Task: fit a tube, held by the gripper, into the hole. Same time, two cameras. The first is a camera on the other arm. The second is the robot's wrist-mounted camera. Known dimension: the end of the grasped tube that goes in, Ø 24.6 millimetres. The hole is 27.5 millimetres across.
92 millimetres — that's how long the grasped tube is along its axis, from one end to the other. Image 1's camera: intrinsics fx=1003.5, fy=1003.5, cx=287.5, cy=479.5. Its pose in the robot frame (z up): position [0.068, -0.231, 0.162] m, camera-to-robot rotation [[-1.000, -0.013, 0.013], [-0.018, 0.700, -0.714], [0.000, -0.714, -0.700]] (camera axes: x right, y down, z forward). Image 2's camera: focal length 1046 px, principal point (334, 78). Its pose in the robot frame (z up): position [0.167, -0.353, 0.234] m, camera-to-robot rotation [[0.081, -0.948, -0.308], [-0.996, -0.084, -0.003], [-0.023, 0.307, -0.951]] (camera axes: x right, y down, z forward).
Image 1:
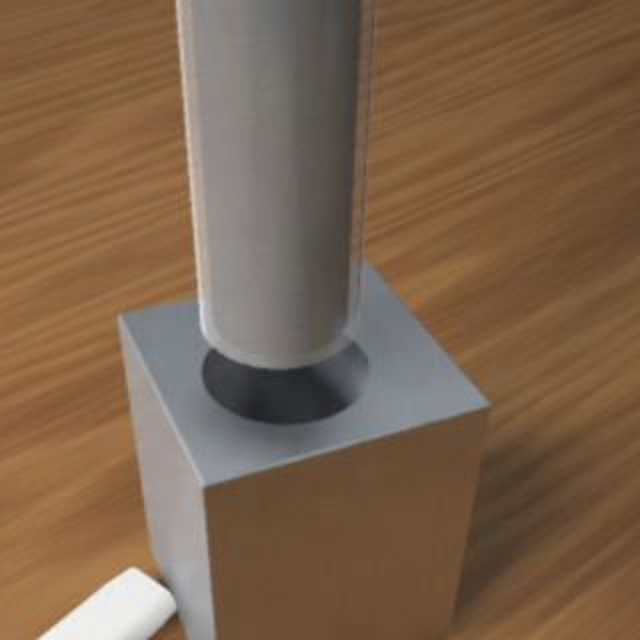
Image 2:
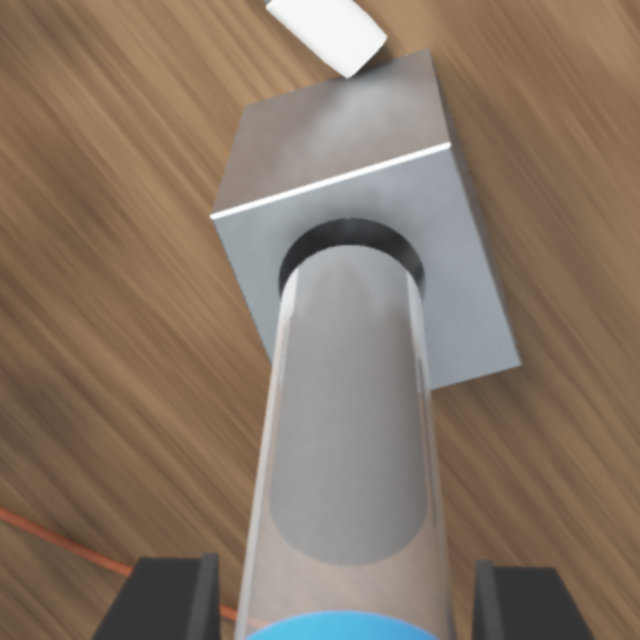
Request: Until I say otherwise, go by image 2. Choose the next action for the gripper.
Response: It's lined up and straight, so guide it straight in.
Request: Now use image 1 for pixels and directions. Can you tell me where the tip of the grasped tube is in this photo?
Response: (280, 324)
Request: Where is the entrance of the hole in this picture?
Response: (285, 369)
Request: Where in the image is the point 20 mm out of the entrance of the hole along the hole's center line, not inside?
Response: (285, 262)
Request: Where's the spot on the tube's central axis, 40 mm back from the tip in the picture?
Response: (277, 68)
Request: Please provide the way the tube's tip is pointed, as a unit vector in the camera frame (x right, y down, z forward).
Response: [0.00, 0.71, 0.70]
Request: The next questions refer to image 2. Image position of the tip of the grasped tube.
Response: (351, 305)
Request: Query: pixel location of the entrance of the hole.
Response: (351, 285)
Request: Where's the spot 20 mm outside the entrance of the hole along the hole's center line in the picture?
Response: (351, 344)
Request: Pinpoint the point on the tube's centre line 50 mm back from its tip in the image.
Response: (348, 498)
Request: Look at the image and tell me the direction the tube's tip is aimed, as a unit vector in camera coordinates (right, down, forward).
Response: [0.02, -0.30, 0.95]
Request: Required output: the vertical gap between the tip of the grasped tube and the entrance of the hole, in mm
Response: 8.8 mm
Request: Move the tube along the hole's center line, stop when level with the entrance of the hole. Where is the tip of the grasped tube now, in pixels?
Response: (351, 280)
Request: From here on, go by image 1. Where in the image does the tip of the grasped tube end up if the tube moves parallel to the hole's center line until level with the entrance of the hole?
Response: (280, 369)
